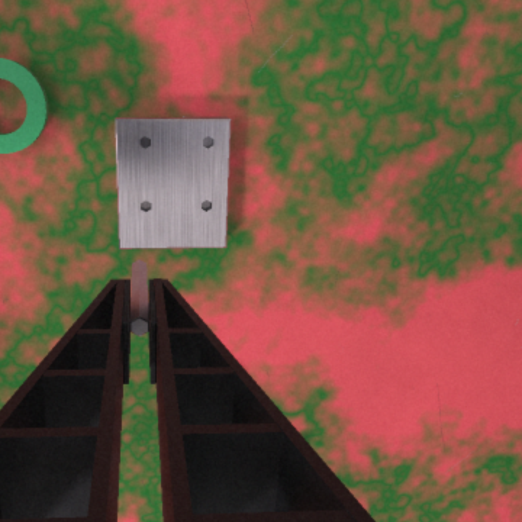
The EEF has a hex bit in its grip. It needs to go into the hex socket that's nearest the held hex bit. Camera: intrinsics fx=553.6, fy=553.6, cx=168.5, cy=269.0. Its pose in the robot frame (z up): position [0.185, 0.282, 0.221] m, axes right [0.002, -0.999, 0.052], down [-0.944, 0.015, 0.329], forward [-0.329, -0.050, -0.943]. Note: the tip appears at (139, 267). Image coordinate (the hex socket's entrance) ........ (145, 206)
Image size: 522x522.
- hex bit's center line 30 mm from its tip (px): (139, 315)
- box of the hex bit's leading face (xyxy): [132, 259, 146, 274]
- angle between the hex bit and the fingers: 0°
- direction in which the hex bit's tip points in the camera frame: [-0.05, -0.33, 0.94]

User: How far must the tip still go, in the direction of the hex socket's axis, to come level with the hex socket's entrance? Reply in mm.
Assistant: Unclear from nearly end-on: roughly 54 to 76 mm. A side view would settle it.
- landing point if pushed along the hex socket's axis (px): (139, 203)

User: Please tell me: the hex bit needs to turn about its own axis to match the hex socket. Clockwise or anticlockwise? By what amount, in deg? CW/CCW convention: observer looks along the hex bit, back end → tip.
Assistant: Unclear from this view: somewhere between 19° clockwise and 12° anticlockwise. A closer look or another angle would help.

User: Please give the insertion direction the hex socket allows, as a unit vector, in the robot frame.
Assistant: [0.00, 0.00, -1.00]

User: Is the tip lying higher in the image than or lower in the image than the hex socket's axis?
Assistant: higher

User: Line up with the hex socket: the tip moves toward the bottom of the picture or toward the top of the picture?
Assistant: down

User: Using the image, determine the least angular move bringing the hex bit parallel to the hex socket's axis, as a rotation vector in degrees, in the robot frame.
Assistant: [0, 0, 0]

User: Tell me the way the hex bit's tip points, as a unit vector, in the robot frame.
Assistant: [0.00, 0.00, -1.00]

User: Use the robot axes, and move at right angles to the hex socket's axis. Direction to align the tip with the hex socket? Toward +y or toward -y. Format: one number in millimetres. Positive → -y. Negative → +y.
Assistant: +2.6

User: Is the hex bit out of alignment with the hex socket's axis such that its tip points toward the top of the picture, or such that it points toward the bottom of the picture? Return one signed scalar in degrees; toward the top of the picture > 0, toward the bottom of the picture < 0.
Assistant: 0

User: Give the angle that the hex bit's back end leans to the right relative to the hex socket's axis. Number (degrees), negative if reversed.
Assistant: 0

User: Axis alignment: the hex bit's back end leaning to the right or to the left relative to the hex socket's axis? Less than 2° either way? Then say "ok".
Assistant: ok
